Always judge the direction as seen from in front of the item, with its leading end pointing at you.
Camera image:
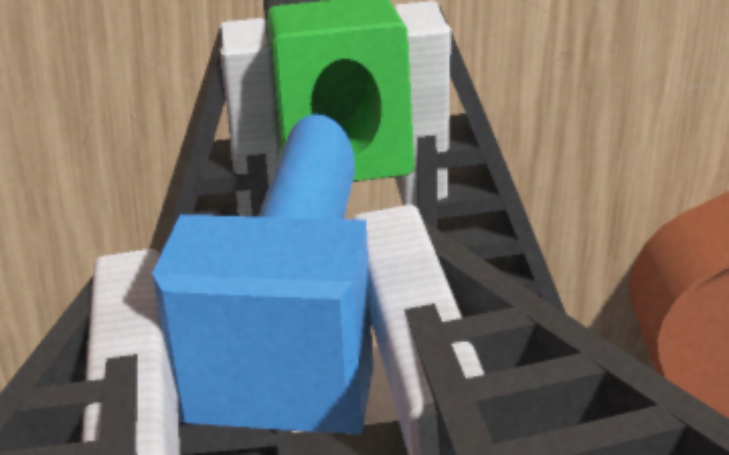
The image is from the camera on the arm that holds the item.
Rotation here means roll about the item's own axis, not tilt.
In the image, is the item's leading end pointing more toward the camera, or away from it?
Away

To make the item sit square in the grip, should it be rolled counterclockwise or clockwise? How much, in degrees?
Clockwise, 3.4°
